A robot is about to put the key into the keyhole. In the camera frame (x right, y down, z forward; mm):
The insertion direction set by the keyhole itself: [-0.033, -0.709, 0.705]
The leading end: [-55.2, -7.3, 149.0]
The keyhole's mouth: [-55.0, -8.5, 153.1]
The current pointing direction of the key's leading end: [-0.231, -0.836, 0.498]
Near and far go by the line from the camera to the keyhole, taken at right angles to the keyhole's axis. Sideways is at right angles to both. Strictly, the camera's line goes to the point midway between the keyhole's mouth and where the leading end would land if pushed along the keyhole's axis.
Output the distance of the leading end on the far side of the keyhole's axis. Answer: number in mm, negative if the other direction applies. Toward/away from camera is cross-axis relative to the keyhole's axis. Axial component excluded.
-1.7
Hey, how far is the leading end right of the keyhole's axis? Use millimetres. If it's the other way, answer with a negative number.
-1.3
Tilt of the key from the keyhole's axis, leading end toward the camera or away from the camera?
Toward
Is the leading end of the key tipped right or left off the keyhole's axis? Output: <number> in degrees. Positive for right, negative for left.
-16.5
